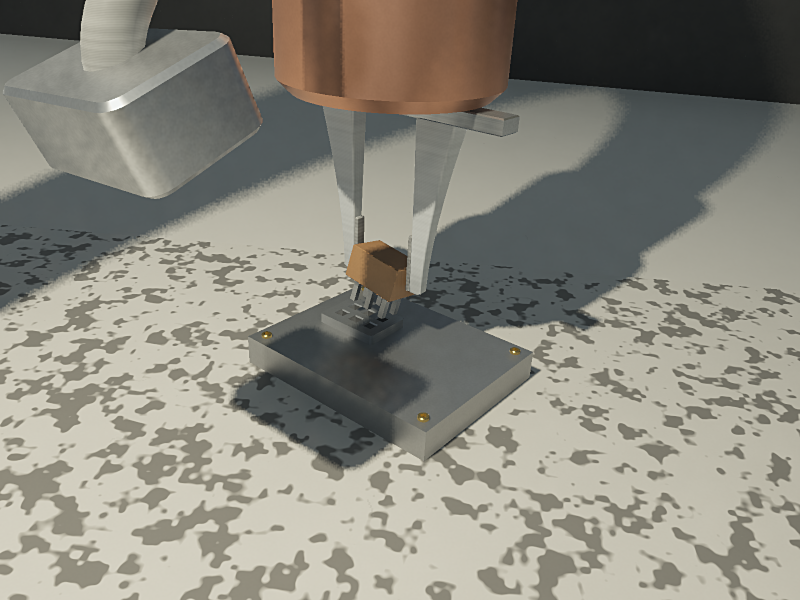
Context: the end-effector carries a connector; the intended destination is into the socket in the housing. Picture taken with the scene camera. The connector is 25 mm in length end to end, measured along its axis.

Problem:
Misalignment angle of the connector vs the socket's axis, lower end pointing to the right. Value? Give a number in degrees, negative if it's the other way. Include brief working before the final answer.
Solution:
Lower end at x=373, y=306
20 mm back along its center line: x=385, y=264
If it were straight, that would be at x=374, y=263
The difference has a component of 11.1 px to the right
At about 2.41 px/mm, that's 11.1 / 2.41 = 4.6 mm
Its top leans asin(4.6 / 20) = 13° that way, so its lower end points to the left
Answer: -13
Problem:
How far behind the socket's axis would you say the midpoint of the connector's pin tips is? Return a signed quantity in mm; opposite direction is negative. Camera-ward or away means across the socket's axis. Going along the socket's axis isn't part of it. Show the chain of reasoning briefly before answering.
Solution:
Lower end at x=373, y=306, socket at x=362, y=315
Gap along the axis ≈ 4.8 mm
Pushed straight in, it lands at x=373, y=316
Its miss has a component of 0.3 px toward the viewer
Scale that way ≈ 1.11 px/mm
Offset = 0.3 / 1.11 = 0.3 mm
Answer: -0.3
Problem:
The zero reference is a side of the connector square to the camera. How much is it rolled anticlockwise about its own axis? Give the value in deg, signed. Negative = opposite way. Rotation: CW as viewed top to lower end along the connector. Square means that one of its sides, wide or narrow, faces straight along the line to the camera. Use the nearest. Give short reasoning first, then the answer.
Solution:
Across its lower end, its midline runs from x=358, y=296 to x=389, y=316
Square to the camera, that would run from x=352, y=300 to x=393, y=312
So it's rolled about 34° clockwise
Answer: -34
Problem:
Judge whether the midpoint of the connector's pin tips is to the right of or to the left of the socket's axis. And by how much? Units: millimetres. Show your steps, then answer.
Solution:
Lower end at x=373, y=306, socket at x=362, y=315
Gap along the axis ≈ 4.8 mm
Pushed straight in, it lands at x=373, y=316
Its miss has a component of 10.8 px to the right
Scale that way ≈ 2.32 px/mm
Offset = 10.8 / 2.32 = 4.7 mm
Answer: 4.7 mm right
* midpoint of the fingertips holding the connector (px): x=383, y=279
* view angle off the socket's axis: 62 deg
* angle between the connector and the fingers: 13 deg
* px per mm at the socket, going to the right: 2.3
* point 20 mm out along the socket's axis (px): x=363, y=273
